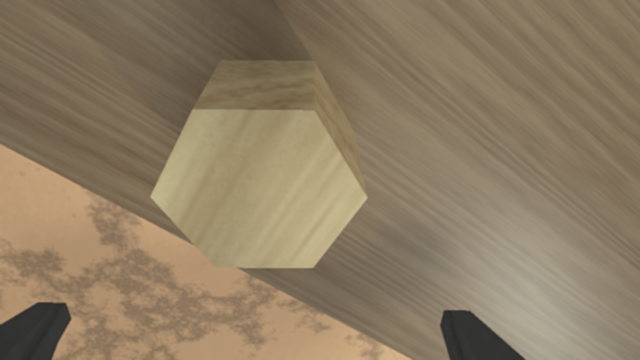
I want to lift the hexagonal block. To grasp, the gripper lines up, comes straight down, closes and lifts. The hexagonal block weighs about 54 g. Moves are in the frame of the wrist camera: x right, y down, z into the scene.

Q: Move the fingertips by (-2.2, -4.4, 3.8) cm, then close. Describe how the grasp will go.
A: A finger hits the hexagonal block on the way in.

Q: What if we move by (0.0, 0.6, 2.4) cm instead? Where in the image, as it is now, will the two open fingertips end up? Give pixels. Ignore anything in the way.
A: (117, 305) and (418, 311)

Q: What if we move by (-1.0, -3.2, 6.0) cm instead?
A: (134, 172) and (371, 178)
